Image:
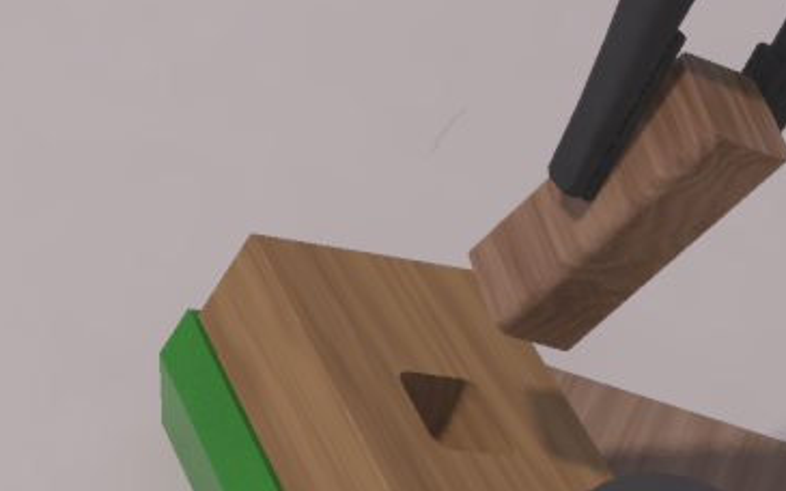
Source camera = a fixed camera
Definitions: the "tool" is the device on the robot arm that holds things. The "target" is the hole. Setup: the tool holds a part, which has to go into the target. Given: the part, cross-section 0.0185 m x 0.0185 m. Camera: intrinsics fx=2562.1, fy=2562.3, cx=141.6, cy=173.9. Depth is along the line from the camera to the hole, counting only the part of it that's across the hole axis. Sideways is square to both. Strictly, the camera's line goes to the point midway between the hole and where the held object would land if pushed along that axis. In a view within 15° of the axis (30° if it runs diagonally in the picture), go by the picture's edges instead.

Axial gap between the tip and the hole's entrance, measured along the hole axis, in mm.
23.6 mm

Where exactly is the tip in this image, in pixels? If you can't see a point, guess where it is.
[519, 299]

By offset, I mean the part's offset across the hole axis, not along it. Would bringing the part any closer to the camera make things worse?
No

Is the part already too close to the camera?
No

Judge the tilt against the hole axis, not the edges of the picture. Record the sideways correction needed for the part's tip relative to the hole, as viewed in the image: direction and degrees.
Right, 10°

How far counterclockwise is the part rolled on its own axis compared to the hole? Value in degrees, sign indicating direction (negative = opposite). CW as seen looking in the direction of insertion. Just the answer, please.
-2

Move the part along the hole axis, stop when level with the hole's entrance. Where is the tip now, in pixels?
[448, 397]

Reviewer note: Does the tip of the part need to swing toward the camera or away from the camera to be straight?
The tip needs to swing 3° toward the camera.

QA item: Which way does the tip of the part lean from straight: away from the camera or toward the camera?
The tip leans 3° away from the camera.

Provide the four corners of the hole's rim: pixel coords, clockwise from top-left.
[393, 369], [476, 380], [521, 458], [437, 448]

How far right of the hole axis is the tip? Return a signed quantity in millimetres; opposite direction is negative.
-2.8

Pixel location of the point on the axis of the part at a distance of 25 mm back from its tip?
[618, 210]

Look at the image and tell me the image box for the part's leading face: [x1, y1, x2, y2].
[464, 245, 575, 354]

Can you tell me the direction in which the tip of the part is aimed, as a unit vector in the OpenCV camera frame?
[-0.56, 0.61, 0.56]

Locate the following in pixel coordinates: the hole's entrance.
[457, 413]
